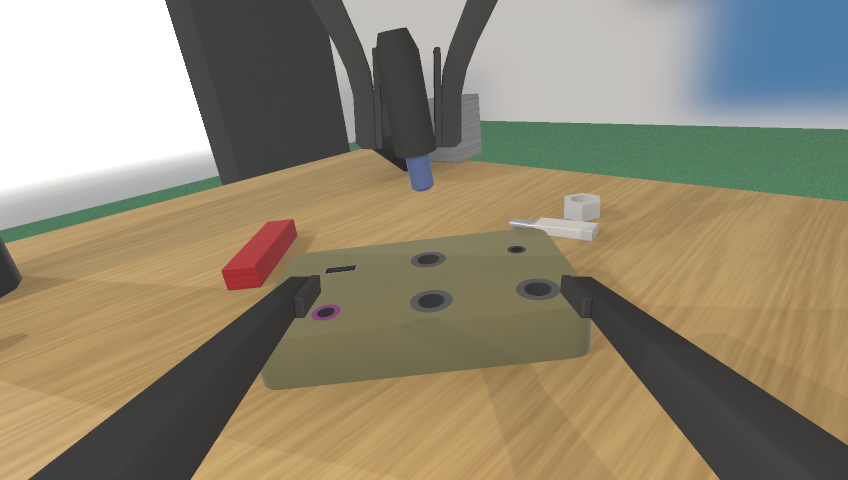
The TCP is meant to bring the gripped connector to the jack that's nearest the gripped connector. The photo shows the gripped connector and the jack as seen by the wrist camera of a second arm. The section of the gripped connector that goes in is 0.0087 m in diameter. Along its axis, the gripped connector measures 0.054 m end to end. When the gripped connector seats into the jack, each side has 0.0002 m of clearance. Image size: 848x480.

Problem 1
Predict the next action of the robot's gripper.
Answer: Tilt the gripped connector's top 4° to the right, pivoting on its tip. Shift the gripped connector 1.4 mm to the left. Then slide it straight in.
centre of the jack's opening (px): (428, 259)
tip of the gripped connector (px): (423, 188)
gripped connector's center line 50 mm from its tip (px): (394, 44)
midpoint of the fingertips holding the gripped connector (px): (409, 148)
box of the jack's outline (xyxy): [417, 254, 439, 264]
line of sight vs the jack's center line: 65°
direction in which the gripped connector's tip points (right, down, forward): [0.19, 0.89, 0.41]
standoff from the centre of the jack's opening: 29.6 mm
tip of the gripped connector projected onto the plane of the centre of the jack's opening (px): (431, 259)
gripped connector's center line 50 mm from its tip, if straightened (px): (406, 42)
